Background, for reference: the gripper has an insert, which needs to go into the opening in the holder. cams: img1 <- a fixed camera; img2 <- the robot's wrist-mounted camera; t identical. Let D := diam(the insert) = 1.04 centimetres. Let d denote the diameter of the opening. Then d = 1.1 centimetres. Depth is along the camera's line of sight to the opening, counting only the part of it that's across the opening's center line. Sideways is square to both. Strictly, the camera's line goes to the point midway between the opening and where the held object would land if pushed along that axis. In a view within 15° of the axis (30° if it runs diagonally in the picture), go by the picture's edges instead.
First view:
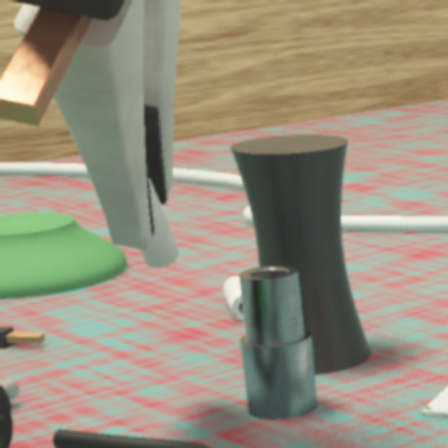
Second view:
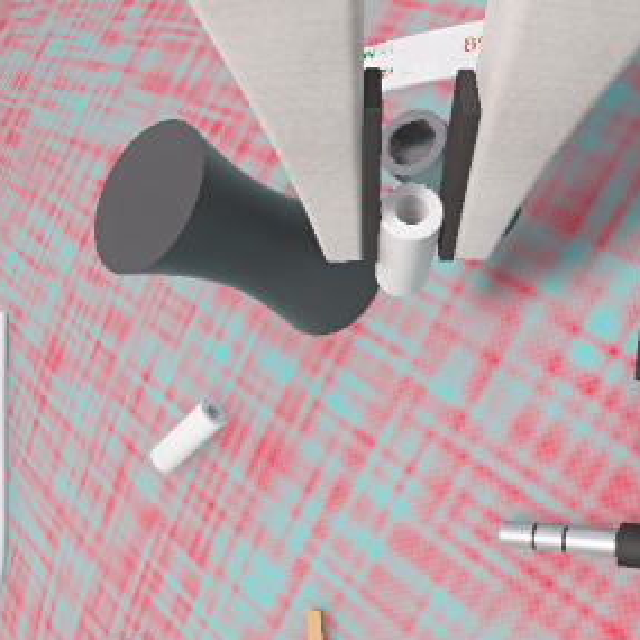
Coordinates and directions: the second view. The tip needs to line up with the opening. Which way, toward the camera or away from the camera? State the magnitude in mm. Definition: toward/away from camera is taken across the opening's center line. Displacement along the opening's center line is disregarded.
23.0 mm away
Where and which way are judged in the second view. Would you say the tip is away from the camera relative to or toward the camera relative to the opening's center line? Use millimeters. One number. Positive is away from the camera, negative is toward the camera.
-23.0
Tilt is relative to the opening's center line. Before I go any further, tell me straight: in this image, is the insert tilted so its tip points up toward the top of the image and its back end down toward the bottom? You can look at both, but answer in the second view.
No
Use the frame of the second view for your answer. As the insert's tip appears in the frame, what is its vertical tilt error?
Tip tilted down
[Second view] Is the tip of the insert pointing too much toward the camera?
No
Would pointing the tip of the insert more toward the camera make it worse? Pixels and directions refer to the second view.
No
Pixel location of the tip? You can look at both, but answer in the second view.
(402, 272)
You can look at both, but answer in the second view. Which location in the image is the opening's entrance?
(410, 141)
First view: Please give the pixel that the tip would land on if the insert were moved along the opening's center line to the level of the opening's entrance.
(163, 271)
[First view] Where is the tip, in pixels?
(161, 255)
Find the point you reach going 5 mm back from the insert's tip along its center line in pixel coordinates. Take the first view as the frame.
(156, 243)
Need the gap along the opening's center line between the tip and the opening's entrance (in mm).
4.8
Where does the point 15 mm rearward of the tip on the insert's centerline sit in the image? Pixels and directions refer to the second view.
(406, 242)
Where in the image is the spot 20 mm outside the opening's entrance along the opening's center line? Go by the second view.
(362, 100)
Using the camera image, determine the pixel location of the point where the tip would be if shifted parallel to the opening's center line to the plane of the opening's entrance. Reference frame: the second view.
(413, 278)
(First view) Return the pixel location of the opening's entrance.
(268, 272)
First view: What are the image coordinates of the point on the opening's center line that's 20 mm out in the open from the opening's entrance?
(260, 205)
